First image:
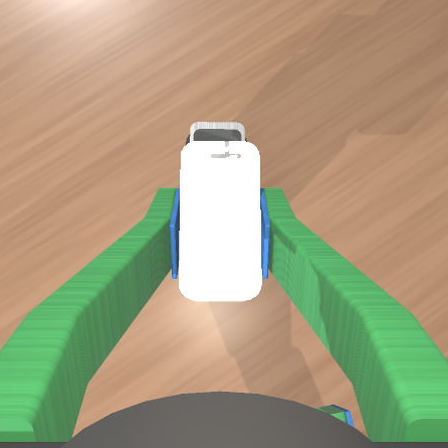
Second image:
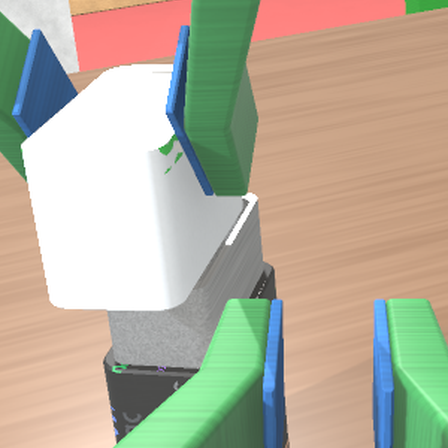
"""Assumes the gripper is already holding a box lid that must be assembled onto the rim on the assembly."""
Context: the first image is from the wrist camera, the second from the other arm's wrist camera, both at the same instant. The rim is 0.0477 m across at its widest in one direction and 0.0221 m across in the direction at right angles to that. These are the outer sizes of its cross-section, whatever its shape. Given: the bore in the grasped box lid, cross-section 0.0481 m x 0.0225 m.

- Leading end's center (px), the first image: [219, 231]
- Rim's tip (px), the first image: [217, 179]
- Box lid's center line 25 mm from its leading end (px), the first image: [220, 220]
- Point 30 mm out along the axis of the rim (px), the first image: [219, 160]
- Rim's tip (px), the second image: [184, 236]
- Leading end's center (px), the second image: [153, 250]
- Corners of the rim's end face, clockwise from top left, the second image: [168, 190], [260, 193], [204, 290], [97, 286]
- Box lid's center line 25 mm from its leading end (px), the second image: [135, 129]
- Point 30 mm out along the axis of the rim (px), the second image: [168, 102]
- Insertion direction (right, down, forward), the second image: [0.05, 0.87, 0.49]
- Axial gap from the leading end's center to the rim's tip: 7.3 mm
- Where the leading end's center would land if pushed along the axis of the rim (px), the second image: [157, 283]
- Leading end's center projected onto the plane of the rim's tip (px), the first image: [218, 234]
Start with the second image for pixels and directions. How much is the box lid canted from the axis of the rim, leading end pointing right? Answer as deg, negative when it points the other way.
0
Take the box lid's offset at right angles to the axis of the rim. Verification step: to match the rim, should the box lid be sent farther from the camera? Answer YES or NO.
YES
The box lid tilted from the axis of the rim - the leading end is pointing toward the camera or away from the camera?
Toward
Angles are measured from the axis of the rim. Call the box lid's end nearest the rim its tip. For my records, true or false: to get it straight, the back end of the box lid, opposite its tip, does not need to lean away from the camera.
True
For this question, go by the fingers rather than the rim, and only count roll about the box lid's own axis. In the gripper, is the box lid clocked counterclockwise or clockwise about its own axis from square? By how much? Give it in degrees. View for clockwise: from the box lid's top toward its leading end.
0 deg
